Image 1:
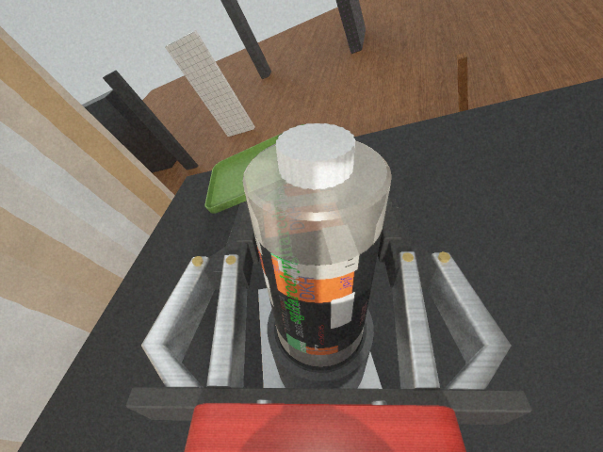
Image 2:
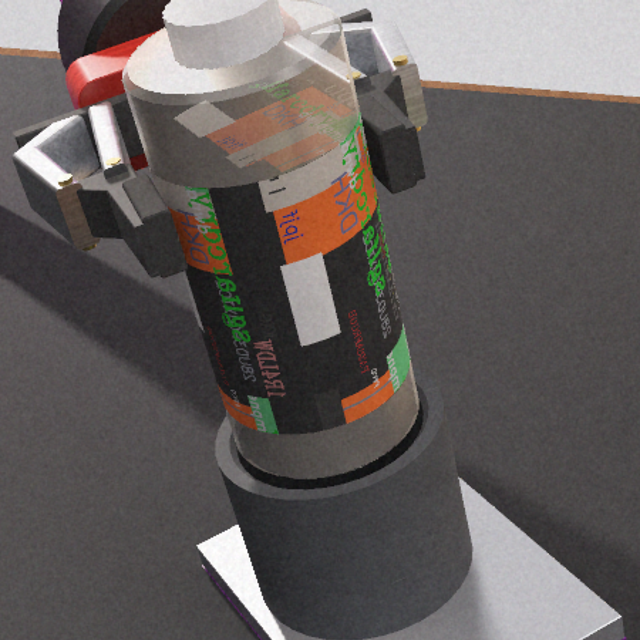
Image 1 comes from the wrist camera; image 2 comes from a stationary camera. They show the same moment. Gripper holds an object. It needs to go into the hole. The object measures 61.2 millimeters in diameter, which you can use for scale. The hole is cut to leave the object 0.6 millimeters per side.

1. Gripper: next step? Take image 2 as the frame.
It's lined up and straight, so guide it straight in.
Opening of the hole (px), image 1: [319, 324]
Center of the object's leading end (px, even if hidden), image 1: [319, 323]
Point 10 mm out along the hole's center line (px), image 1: [319, 317]
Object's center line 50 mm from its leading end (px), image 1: [318, 282]
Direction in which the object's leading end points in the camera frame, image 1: [0.05, 0.72, 0.69]
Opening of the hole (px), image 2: [327, 424]
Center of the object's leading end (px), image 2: [327, 421]
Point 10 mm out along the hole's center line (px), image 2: [321, 399]
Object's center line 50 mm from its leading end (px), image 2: [294, 293]
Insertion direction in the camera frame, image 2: [0.23, 0.76, 0.61]
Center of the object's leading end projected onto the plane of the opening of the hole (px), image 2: [327, 423]
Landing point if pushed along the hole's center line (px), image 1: [319, 324]
